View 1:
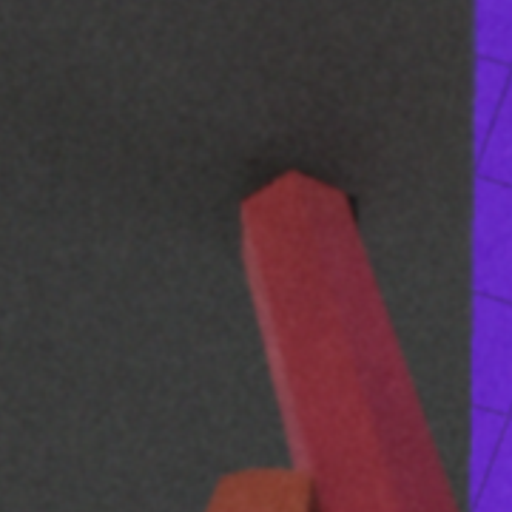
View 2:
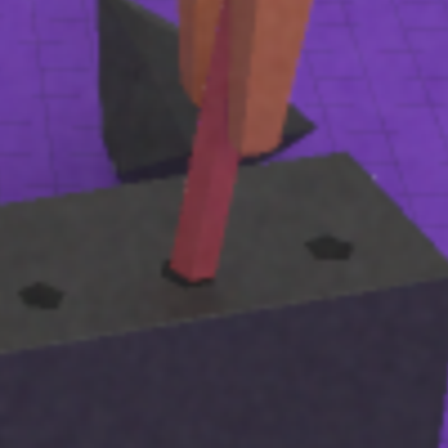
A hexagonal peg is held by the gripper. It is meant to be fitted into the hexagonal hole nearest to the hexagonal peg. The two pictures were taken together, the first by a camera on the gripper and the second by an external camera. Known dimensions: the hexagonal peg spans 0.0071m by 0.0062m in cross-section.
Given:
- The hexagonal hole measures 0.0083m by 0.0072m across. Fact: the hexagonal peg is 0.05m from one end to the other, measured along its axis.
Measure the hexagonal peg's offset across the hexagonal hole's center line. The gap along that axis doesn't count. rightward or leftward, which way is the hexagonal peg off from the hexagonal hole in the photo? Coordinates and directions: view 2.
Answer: rightward
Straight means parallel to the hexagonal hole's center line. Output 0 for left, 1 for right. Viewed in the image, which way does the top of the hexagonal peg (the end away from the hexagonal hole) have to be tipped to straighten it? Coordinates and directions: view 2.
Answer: 0
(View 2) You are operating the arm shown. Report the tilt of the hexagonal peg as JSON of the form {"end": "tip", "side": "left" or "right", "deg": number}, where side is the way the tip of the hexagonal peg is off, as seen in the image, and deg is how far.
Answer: {"end": "tip", "side": "left", "deg": 4}
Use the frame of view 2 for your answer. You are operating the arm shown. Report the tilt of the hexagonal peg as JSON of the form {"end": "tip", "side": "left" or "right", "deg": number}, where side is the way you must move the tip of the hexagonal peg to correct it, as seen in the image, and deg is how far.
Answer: {"end": "tip", "side": "right", "deg": 4}
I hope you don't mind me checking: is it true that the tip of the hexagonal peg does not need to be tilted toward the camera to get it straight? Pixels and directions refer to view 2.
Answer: No
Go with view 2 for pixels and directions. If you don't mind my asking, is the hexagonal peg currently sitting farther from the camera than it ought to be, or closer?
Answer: farther
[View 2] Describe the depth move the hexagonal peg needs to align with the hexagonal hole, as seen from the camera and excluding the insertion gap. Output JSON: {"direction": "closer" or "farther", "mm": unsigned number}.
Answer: {"direction": "closer", "mm": 0.9}
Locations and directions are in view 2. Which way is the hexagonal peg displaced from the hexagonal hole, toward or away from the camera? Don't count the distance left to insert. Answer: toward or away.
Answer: away
